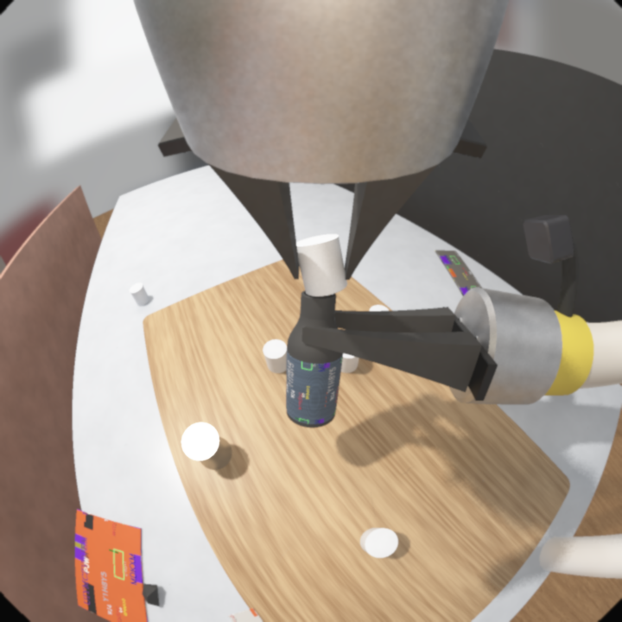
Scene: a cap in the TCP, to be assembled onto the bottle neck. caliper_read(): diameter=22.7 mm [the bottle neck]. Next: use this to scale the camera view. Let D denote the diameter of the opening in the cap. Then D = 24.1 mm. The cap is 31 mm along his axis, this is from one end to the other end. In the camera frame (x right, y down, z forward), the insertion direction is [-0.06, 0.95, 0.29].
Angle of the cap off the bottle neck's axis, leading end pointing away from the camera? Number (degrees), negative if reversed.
7

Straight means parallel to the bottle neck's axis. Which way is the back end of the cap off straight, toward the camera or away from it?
Toward the camera, by 7°.

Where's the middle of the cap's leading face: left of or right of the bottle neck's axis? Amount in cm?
0.5 cm right

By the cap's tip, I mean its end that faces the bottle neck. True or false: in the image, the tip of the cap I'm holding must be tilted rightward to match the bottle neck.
False

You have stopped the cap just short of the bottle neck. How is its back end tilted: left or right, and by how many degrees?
Left, 15°

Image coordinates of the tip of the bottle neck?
[318, 293]

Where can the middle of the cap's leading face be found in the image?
[326, 287]

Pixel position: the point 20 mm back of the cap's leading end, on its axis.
[320, 257]

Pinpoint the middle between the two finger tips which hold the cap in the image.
[322, 272]

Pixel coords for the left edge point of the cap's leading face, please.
[305, 291]

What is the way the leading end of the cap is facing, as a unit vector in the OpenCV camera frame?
[0.21, 0.90, 0.39]

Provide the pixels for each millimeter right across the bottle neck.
1.6

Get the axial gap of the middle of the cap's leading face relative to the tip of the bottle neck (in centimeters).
0.4

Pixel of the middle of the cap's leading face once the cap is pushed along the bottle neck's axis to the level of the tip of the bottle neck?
[326, 293]

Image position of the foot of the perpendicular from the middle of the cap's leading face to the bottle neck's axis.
[319, 287]
